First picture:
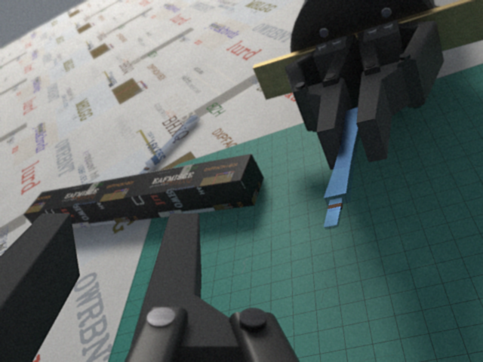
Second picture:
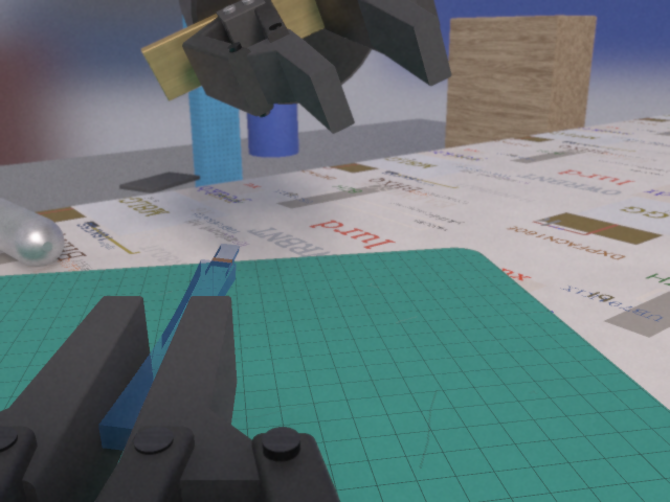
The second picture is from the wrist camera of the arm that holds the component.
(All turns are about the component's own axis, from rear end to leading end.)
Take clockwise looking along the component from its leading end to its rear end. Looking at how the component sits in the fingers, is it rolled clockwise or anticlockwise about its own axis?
anticlockwise

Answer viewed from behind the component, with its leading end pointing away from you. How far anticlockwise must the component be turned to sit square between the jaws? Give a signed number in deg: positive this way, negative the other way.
5.9

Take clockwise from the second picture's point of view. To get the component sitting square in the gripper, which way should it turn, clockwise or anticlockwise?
anticlockwise
